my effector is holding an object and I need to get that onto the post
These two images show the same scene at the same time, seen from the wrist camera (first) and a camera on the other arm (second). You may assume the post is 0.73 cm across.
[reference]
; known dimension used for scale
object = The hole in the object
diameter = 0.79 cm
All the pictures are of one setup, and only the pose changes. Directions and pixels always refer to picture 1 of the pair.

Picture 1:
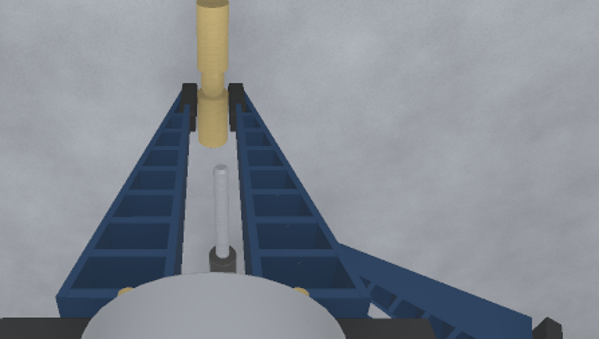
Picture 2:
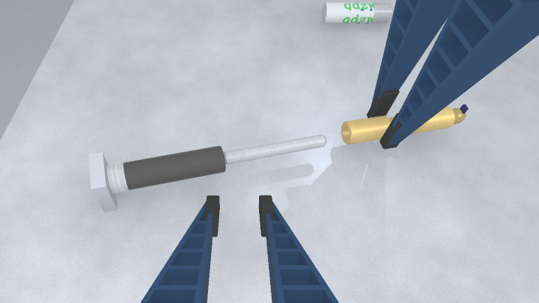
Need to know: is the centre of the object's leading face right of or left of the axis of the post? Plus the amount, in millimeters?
3.3 mm left
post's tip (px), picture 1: (220, 167)

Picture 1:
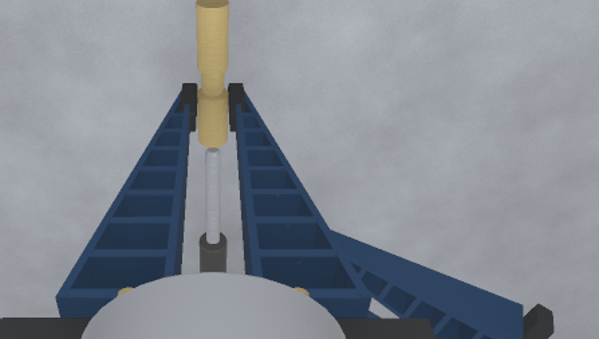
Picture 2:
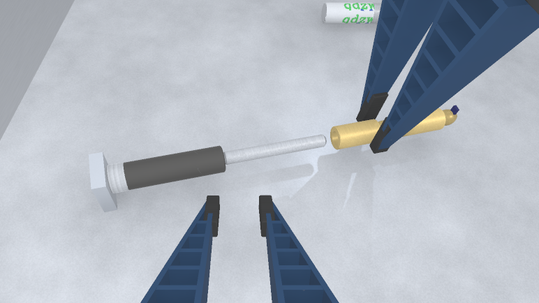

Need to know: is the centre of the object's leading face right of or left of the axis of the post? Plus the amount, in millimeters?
0.0 mm
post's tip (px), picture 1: (212, 149)

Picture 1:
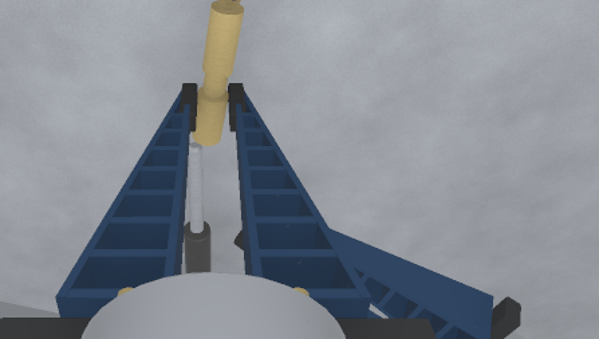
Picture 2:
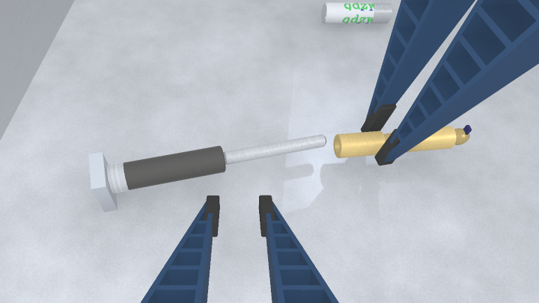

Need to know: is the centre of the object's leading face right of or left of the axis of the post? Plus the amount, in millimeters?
5.7 mm right
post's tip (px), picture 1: (194, 145)
